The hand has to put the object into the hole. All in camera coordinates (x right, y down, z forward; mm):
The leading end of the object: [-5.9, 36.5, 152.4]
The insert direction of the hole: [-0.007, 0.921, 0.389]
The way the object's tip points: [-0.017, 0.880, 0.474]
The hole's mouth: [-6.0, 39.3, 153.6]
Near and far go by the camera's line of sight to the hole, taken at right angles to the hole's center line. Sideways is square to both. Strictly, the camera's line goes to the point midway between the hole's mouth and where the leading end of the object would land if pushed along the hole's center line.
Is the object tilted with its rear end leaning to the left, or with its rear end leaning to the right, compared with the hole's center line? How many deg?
0°

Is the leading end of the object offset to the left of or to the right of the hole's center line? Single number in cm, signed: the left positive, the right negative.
0.0

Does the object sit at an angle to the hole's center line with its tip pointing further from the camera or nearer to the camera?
further
